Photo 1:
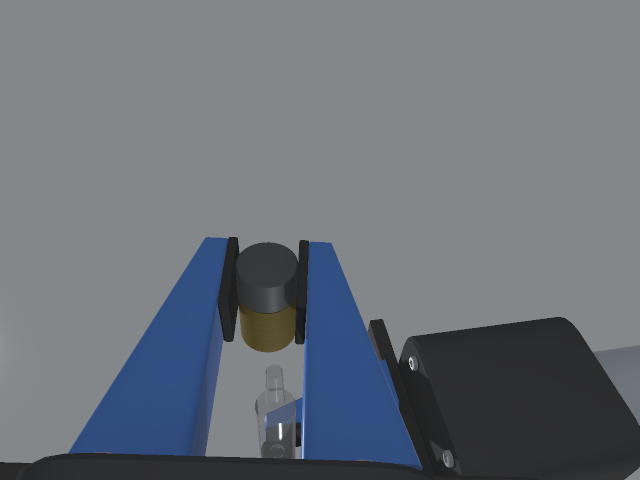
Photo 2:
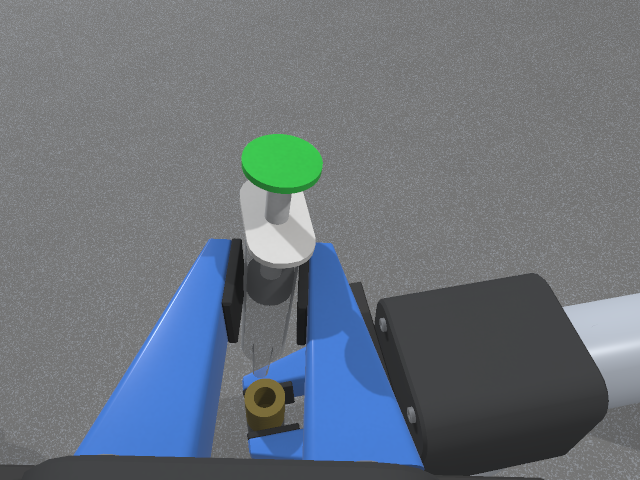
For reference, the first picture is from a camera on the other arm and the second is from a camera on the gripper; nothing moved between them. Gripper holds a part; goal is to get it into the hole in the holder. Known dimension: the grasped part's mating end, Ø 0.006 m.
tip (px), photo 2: [260, 370]
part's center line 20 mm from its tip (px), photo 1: [275, 410]
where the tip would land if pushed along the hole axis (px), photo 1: [273, 325]
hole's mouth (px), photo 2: [264, 397]
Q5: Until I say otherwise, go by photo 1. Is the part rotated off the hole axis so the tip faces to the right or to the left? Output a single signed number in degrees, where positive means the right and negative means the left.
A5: -0.8
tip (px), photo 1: [274, 371]
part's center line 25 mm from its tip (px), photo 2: [264, 328]
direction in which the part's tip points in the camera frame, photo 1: [0.03, -0.77, -0.64]
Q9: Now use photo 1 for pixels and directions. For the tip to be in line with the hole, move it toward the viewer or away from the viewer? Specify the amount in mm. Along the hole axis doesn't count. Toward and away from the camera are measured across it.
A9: 1.0 mm toward
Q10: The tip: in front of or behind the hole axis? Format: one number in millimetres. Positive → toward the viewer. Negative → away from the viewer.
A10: -1.0
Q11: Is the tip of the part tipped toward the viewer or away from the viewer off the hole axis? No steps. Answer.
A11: away
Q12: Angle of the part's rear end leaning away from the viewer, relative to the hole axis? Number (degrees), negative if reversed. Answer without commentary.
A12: -4.0
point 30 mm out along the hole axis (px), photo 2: [263, 353]
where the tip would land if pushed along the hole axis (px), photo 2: [261, 400]
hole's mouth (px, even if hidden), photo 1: [268, 329]
